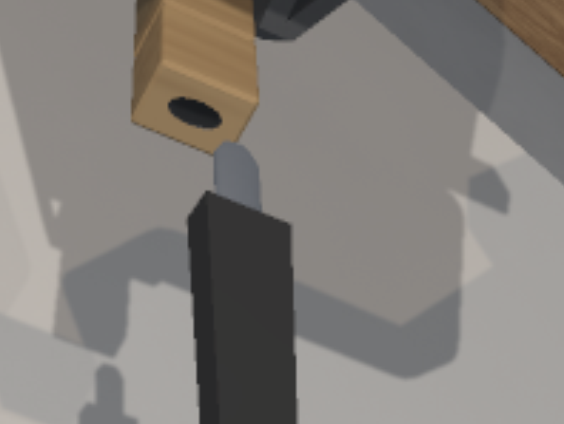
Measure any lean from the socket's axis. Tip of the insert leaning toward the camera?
Yes

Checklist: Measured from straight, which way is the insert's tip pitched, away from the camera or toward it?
The tip is pitched 7.0° toward the camera.

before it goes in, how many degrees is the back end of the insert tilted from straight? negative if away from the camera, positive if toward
-7.0°

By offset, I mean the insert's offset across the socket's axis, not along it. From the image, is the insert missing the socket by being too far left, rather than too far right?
No

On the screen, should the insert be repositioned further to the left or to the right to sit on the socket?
It should be repositioned further to the left.

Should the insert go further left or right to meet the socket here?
left
